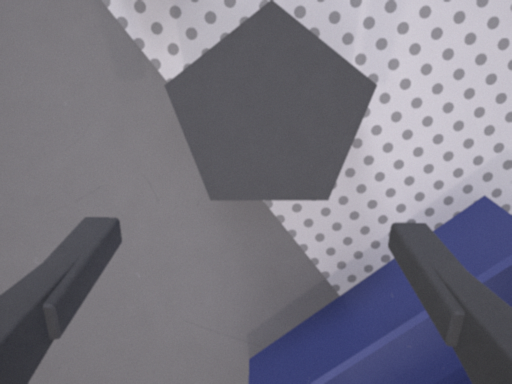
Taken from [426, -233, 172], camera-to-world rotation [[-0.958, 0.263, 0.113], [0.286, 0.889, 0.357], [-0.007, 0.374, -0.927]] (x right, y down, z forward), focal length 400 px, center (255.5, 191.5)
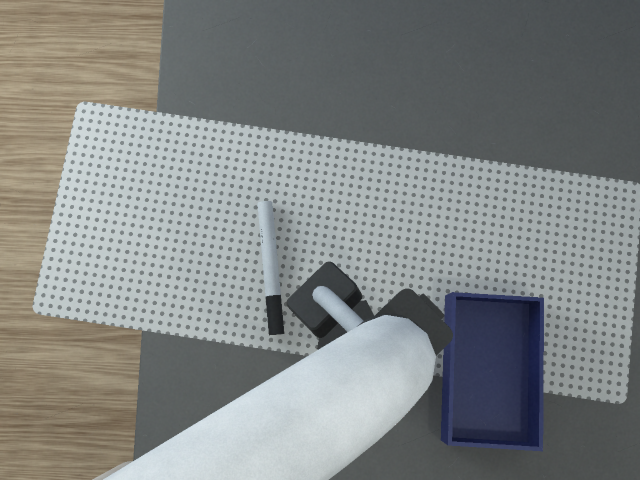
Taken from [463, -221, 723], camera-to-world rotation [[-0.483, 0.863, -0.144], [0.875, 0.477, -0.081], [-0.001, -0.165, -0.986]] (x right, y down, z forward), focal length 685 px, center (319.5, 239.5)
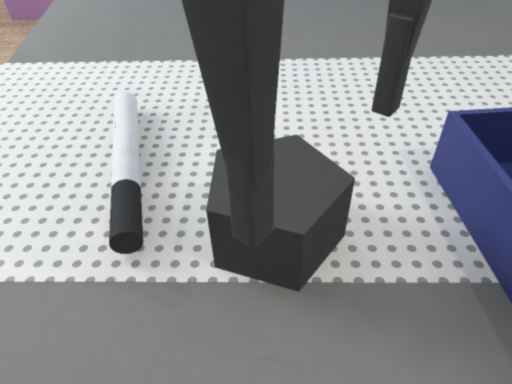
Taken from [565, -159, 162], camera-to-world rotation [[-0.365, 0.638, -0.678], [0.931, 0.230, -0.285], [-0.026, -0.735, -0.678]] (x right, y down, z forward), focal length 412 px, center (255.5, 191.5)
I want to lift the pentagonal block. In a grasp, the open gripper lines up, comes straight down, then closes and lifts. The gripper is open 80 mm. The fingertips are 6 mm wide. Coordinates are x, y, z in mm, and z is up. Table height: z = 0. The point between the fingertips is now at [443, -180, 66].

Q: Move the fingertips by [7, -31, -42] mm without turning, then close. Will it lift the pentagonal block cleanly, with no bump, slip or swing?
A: No

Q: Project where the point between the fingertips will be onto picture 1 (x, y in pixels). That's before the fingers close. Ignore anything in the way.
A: [214, 113]

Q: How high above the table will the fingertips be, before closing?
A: 24 mm
